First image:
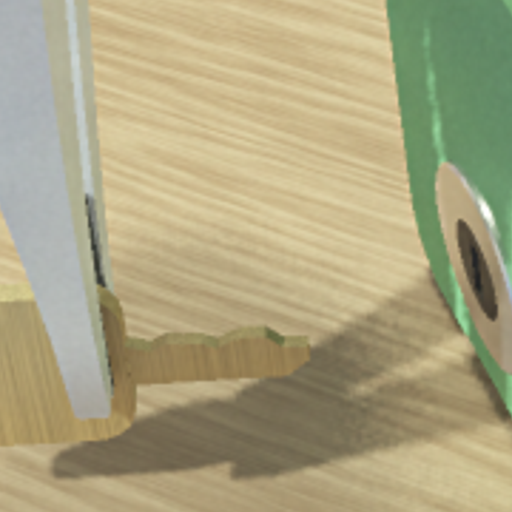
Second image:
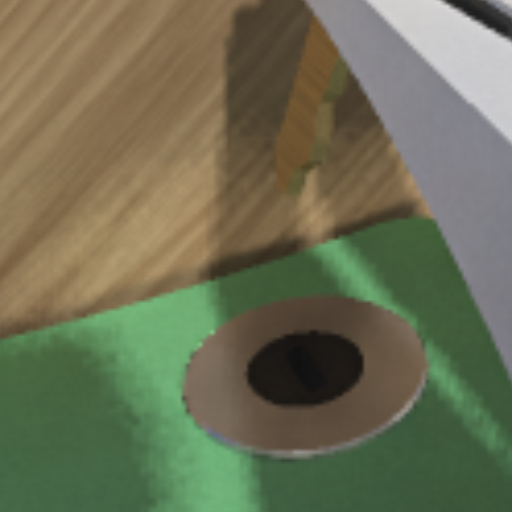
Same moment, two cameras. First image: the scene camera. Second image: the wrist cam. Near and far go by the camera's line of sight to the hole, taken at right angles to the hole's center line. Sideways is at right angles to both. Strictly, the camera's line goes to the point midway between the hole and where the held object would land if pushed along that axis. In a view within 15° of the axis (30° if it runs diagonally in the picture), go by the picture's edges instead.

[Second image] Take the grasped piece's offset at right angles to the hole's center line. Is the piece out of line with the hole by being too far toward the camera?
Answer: No
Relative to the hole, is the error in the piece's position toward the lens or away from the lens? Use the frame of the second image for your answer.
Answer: Away from the lens
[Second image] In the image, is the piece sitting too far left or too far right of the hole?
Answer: Left
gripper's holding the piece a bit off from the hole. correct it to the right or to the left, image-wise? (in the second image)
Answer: to the right
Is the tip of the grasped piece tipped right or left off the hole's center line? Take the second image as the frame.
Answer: Left
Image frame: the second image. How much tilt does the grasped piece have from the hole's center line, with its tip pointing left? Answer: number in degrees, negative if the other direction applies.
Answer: 19.6
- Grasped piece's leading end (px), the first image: (308,347)
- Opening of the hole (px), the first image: (476,270)
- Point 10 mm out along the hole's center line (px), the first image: (402,295)
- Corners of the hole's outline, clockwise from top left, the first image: (470,240), (478,253), (483,300), (475,286)
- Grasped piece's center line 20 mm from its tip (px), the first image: (148,357)
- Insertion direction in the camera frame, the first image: [0.92, -0.30, 0.26]
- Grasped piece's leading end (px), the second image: (288,191)
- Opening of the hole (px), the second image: (305,368)
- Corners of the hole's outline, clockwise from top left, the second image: (281,352), (302,344), (330,384), (307,392)
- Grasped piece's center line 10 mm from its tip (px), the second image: (314,106)
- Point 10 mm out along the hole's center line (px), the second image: (304,300)
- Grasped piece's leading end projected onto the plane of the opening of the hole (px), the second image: (294,354)
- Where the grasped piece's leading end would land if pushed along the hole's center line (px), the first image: (479,287)
